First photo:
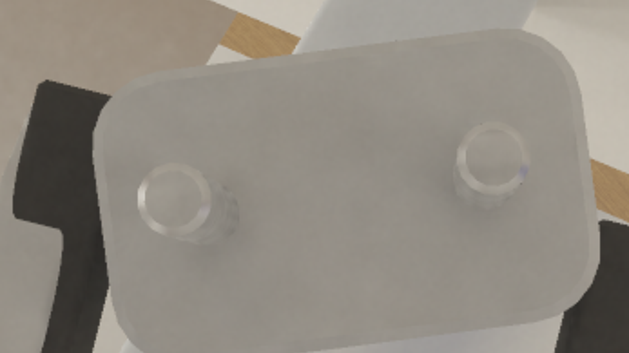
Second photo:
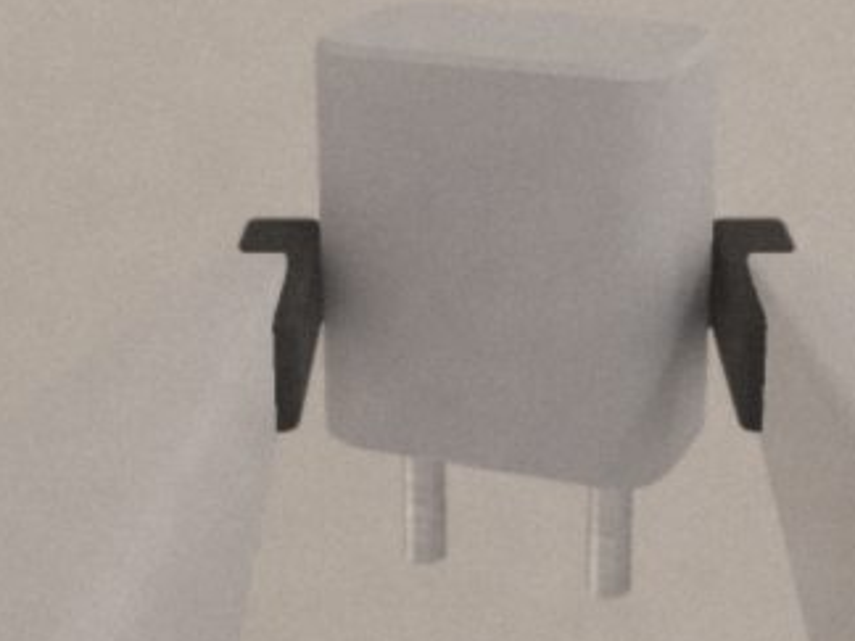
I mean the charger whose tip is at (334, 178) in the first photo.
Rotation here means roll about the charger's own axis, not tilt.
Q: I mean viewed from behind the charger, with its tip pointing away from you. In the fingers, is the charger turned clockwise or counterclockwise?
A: clockwise
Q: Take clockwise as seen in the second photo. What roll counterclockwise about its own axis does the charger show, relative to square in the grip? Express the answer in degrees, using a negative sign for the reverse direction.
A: -21
